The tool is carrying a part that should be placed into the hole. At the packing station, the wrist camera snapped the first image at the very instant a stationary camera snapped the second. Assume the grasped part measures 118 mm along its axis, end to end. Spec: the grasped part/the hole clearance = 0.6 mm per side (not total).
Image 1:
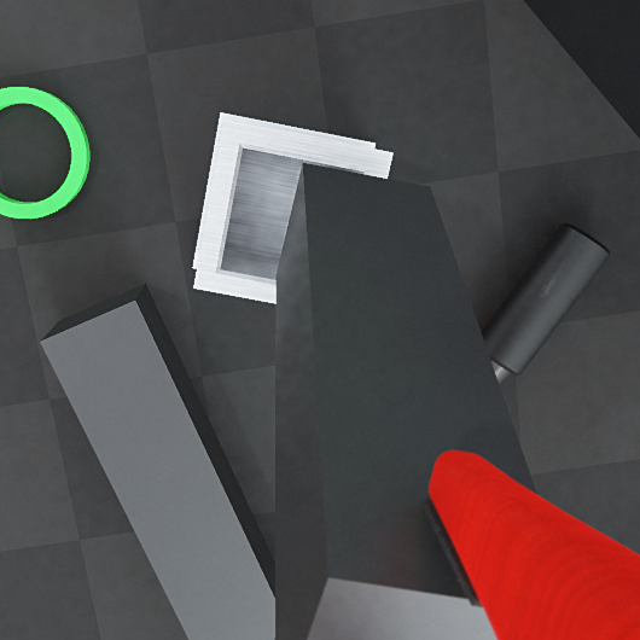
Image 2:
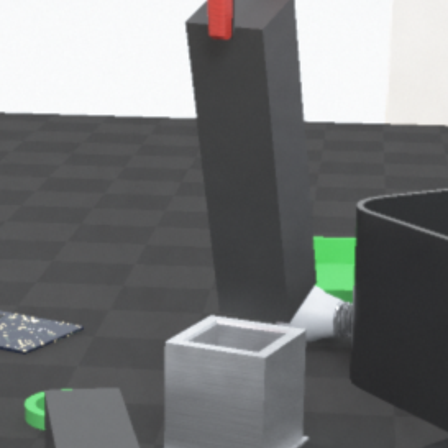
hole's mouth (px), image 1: (291, 221)
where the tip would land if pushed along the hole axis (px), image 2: (267, 339)
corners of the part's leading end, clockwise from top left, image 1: (302, 162), (430, 186), (394, 298), (275, 276)
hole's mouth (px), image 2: (236, 335)
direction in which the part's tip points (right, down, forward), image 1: [0.03, -0.56, 0.83]
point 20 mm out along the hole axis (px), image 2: (237, 285)

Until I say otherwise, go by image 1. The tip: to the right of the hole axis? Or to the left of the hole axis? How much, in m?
right, 0.012 m
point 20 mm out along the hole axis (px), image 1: (296, 230)

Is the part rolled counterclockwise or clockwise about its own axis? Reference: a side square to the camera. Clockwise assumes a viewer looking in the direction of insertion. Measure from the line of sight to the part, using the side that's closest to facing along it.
clockwise
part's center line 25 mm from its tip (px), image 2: (263, 241)

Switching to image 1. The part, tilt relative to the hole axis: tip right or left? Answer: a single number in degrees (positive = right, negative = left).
2

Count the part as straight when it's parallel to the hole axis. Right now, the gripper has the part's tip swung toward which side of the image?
Right
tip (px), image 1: (350, 233)

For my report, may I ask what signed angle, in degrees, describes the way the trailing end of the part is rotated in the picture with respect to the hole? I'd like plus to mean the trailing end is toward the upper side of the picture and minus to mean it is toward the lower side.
-20°

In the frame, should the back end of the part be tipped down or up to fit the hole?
up
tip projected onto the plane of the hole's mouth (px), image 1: (342, 225)
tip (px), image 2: (268, 297)
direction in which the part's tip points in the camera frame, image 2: [0.11, 0.82, 0.56]
